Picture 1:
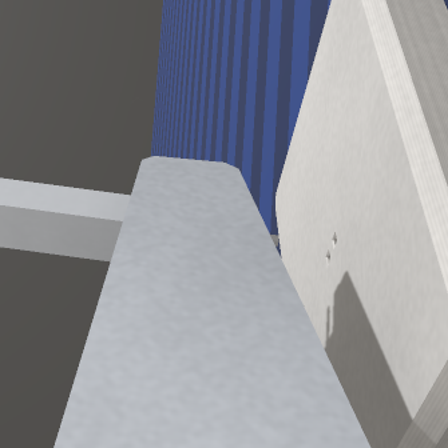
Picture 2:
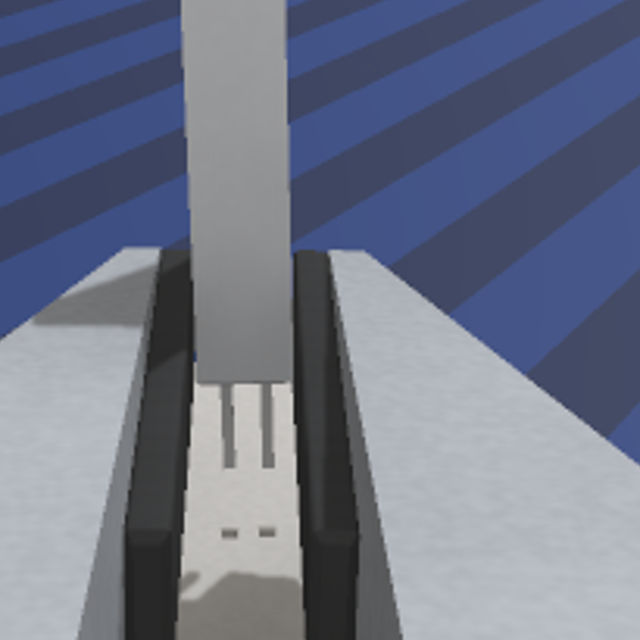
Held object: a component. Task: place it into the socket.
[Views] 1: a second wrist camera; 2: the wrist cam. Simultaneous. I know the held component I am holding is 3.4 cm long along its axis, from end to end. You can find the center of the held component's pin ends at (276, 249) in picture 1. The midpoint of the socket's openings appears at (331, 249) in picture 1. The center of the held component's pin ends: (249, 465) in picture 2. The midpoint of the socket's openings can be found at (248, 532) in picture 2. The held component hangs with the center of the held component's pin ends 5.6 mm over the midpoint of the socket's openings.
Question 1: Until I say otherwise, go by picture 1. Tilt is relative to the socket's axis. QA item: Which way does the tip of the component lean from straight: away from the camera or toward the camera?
The tip leans 6° toward the camera.

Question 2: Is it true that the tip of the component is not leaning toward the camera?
No

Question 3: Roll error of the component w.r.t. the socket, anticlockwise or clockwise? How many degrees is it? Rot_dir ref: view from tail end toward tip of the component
Clockwise, 2 degrees

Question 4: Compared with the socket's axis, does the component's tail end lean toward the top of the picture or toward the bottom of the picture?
Up

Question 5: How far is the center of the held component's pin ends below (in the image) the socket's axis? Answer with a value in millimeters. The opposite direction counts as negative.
+0.5
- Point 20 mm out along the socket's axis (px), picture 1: (128, 231)
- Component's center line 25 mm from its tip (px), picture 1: (22, 215)
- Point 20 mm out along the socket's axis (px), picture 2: (251, 259)
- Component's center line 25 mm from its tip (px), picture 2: (236, 89)
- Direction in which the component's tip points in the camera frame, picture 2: [0.02, 0.95, 0.30]
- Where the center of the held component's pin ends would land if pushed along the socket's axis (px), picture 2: (248, 537)
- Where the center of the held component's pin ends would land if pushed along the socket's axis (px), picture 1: (332, 254)

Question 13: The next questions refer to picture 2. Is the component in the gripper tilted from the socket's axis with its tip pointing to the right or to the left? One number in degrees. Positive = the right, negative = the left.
+2

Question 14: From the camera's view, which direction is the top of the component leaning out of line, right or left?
Left
